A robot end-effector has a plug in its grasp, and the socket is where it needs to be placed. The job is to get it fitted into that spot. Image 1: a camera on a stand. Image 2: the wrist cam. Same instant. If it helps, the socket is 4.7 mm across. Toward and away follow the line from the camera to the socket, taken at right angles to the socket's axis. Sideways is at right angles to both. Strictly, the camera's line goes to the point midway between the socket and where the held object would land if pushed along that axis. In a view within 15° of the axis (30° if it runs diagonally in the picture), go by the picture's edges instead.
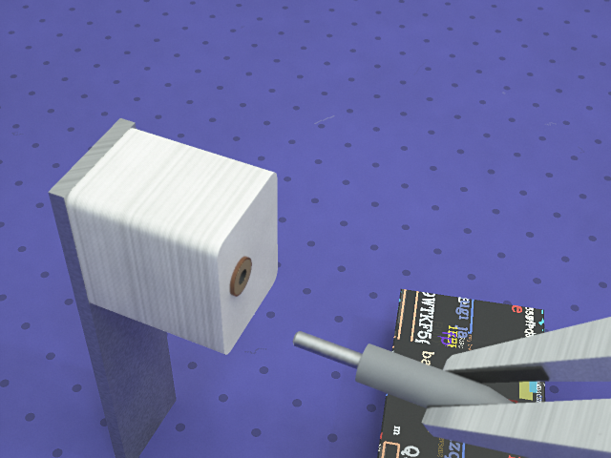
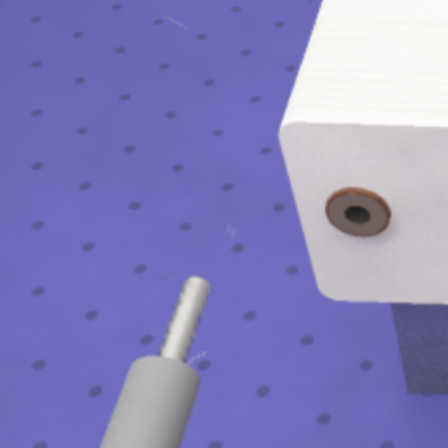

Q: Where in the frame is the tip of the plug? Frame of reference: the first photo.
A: [295, 337]
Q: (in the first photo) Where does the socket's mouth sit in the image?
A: [242, 276]
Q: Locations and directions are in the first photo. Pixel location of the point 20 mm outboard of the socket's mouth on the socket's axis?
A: [308, 300]
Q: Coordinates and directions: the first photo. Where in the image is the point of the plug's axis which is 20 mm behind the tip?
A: [370, 365]
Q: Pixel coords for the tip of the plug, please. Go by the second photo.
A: [198, 282]
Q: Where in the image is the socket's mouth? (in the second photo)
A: [357, 214]
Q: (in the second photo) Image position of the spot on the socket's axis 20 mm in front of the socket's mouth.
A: [337, 299]
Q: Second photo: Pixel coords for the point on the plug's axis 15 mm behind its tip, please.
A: [171, 359]
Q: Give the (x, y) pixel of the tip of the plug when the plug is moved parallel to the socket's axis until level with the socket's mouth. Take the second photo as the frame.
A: [237, 175]
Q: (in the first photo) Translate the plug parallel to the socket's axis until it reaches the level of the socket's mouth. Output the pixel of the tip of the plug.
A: [206, 305]
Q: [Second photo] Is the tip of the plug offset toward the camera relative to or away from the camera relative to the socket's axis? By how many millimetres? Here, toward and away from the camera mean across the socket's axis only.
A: 1.0 mm toward
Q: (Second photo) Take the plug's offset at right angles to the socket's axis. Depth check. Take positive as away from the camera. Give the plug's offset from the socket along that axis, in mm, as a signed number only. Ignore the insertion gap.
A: -1.0
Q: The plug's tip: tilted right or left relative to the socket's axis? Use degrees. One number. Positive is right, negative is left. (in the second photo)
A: 0
